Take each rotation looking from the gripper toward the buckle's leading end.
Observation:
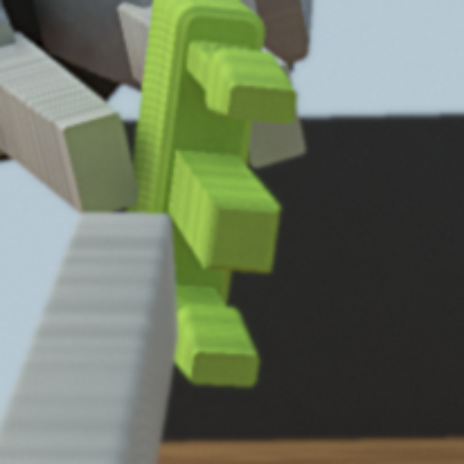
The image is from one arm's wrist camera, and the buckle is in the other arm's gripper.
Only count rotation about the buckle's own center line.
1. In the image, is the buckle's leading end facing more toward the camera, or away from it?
Toward
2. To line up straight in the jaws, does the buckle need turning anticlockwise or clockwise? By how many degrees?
Clockwise, 19.9°
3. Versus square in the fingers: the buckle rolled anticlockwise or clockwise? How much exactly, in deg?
Anticlockwise, 19.9°
